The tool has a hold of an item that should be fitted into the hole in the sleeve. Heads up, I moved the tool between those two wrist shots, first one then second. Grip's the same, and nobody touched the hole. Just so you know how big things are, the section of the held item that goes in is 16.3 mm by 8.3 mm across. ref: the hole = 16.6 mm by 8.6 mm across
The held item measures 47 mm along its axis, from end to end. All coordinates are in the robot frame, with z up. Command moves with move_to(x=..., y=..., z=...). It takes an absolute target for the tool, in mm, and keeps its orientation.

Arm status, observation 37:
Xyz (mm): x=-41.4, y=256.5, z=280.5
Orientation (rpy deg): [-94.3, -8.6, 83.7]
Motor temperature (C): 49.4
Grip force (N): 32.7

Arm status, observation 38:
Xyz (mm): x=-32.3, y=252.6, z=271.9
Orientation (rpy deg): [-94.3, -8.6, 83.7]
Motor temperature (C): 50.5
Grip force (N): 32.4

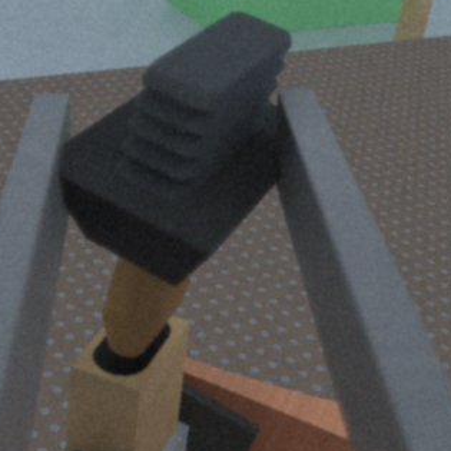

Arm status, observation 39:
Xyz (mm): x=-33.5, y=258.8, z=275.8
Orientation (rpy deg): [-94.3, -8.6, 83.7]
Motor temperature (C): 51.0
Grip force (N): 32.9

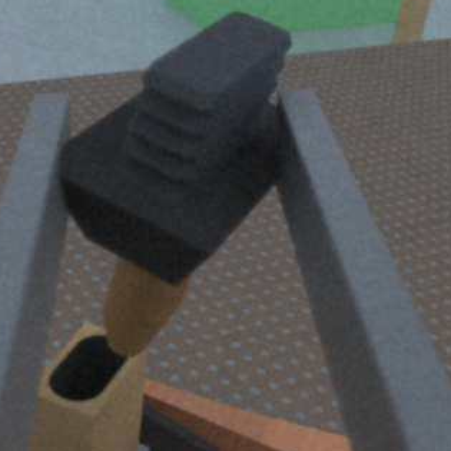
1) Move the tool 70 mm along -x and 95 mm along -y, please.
move_to(x=-103.5, y=163.8, z=275.8)
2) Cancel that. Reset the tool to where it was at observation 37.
move_to(x=-41.4, y=256.5, z=280.5)
